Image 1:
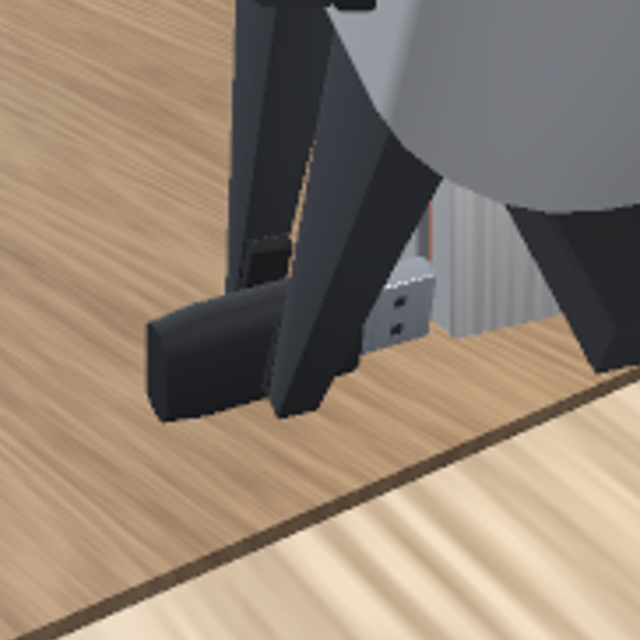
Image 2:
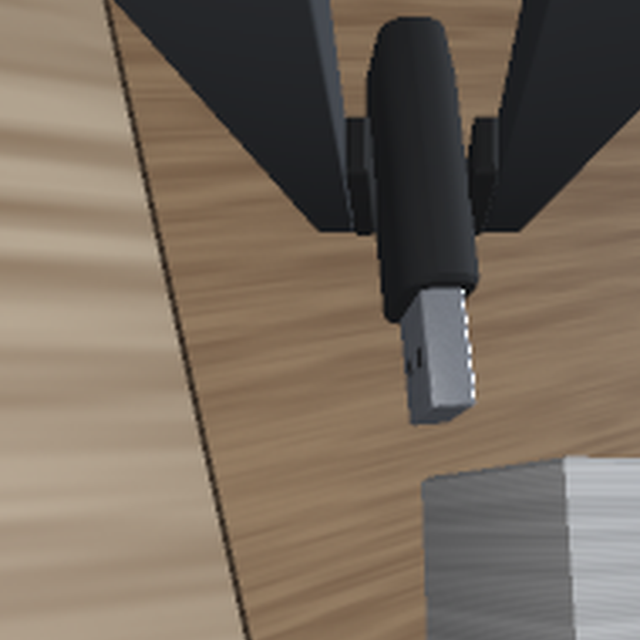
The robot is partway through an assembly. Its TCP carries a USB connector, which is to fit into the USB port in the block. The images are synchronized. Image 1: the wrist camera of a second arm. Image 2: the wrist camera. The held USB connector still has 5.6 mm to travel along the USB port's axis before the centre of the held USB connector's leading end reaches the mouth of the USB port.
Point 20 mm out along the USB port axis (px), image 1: x=299, y=256

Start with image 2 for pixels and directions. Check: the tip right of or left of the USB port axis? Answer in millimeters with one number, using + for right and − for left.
-12.2
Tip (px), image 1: x=425, y=295

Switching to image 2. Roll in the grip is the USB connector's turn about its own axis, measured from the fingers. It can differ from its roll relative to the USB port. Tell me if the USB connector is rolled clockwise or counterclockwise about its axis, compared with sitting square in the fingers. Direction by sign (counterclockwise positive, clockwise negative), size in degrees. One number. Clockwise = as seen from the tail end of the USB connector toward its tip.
+10

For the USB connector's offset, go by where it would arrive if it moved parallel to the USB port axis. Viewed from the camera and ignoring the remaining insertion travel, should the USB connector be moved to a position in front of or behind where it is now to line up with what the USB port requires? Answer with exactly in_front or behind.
behind

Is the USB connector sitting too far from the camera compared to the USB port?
No

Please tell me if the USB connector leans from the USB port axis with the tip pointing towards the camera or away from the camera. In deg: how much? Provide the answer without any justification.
0 degrees
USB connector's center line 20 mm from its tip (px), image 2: x=421, y=233
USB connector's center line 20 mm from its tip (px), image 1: x=299, y=332
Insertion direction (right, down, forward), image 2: [0.03, 0.98, -0.18]
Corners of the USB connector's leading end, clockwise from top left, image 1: x=422, y=254, x=438, y=274, x=428, y=336, x=414, y=316
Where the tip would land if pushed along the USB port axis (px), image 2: x=443, y=470

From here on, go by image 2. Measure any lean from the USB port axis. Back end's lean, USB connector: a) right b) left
b

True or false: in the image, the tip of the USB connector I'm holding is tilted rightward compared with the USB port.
True
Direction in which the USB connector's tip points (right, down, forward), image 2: [0.10, 0.98, -0.19]
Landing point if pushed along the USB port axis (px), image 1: x=460, y=288
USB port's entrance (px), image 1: x=424, y=231
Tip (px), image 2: x=441, y=416
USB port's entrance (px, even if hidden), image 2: x=562, y=467
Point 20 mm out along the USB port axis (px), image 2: x=550, y=282

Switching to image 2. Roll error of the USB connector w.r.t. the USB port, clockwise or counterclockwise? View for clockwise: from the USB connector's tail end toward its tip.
Clockwise
